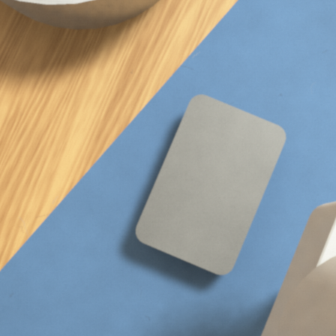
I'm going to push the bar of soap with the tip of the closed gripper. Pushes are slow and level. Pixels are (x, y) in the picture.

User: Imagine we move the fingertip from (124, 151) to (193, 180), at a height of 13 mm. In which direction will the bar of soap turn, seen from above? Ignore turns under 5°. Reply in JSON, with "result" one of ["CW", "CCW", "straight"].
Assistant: {"result": "straight"}

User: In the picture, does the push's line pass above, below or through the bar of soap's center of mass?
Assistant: Through it

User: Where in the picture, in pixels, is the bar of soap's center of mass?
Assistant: (210, 185)

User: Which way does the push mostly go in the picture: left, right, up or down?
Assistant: right
